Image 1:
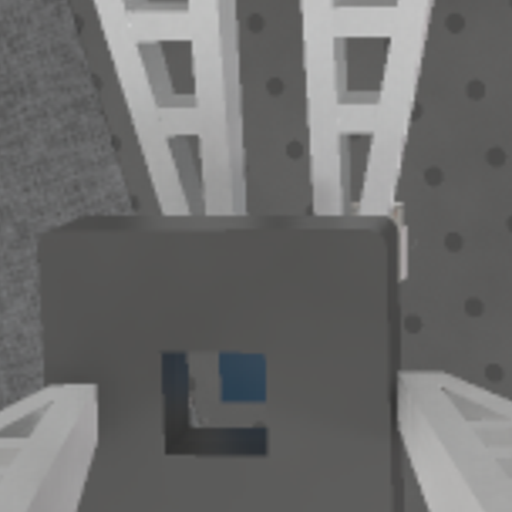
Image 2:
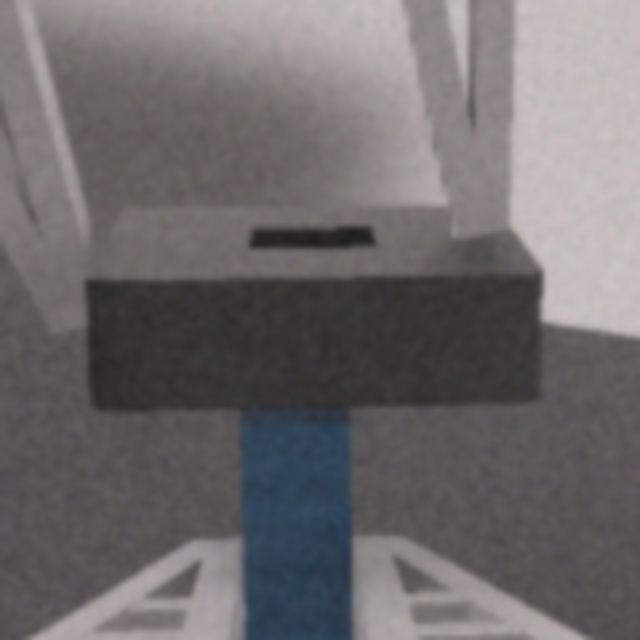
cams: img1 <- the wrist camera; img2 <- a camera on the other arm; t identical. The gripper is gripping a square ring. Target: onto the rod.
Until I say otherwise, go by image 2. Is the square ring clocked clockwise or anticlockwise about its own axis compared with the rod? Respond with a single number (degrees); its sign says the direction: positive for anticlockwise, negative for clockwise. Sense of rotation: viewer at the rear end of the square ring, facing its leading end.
0.0

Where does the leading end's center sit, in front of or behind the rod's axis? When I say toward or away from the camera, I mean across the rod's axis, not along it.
behind

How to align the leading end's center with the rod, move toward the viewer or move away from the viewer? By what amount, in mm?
1.0 mm toward

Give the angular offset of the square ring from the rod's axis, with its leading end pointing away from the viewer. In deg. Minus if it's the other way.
-0.1

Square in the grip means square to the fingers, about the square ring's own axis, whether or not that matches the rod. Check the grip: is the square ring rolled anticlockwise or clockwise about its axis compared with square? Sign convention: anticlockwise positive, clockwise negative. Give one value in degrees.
0.2
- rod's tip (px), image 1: [261, 361]
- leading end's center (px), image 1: [236, 379]
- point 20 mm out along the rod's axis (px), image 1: [221, 406]
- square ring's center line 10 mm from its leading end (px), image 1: [216, 402]
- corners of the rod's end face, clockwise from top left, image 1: [217, 318], [302, 319], [304, 403], [220, 402]
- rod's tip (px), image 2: [295, 408]
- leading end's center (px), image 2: [314, 355]
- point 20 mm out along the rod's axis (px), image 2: [291, 192]
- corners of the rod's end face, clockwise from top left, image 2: [242, 395], [347, 394], [350, 422], [239, 424]
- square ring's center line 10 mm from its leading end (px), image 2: [312, 247]
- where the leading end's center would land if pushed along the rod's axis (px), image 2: [314, 405]
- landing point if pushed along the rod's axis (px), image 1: [245, 369]

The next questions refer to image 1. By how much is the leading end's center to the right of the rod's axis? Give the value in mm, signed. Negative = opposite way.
-1.8

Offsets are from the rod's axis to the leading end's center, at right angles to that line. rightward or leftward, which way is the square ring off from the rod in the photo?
leftward
